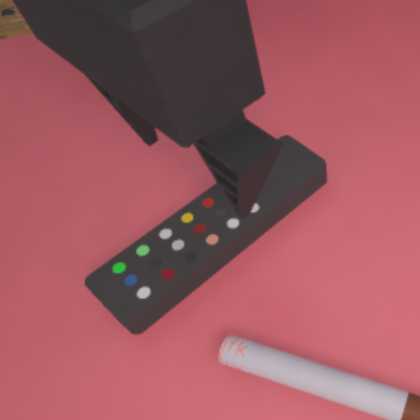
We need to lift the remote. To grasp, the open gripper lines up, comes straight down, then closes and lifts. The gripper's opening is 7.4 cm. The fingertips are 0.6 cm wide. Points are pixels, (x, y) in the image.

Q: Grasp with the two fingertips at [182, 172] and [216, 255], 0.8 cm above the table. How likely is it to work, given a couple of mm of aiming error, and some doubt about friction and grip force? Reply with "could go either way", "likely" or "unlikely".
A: unlikely
